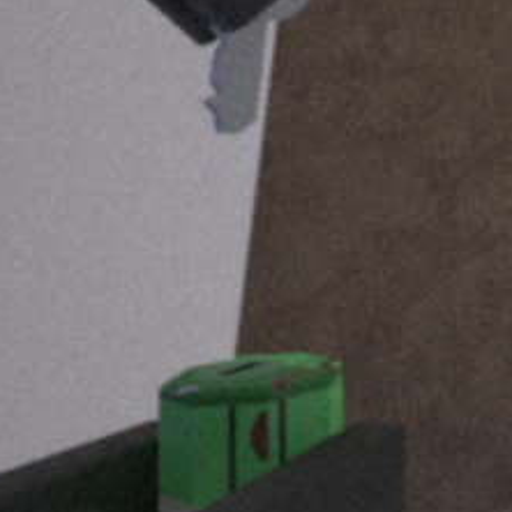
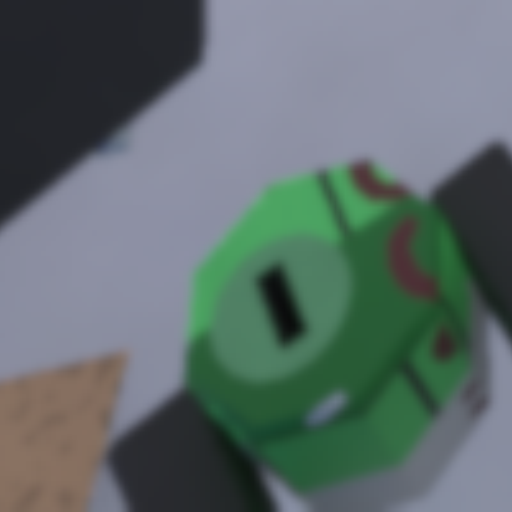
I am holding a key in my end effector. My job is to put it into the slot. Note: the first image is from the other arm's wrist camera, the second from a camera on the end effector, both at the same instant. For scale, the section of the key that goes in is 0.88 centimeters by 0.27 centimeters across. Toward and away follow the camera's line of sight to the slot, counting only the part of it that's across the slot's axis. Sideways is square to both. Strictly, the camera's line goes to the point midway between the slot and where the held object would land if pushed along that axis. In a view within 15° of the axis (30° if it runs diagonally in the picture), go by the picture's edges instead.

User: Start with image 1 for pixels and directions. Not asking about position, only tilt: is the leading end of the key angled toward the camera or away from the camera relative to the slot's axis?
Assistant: toward

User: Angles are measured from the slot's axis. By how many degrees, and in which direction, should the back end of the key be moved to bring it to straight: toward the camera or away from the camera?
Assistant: 3°, toward the camera

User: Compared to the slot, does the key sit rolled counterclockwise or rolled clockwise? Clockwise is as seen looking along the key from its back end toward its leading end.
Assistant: clockwise

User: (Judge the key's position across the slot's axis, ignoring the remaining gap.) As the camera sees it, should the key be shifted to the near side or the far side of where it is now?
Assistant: the near side

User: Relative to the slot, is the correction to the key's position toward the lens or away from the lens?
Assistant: Toward the lens

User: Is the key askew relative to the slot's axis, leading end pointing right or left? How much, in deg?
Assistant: left, 6°

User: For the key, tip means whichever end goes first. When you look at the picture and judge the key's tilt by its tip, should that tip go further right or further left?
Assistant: The tip should go further right.
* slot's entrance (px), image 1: (240, 368)
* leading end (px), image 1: (226, 132)
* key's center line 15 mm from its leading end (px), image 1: (235, 52)
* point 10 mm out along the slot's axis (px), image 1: (240, 314)
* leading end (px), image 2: (116, 141)
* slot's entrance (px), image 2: (281, 305)
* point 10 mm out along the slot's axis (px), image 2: (254, 268)
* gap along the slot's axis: 4.31 cm
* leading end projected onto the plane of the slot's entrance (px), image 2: (253, 319)
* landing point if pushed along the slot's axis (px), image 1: (228, 367)

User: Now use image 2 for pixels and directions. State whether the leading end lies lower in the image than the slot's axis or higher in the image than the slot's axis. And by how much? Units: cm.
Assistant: lower, 0.14 cm

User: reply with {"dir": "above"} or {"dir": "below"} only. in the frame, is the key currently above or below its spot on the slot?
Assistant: {"dir": "below"}
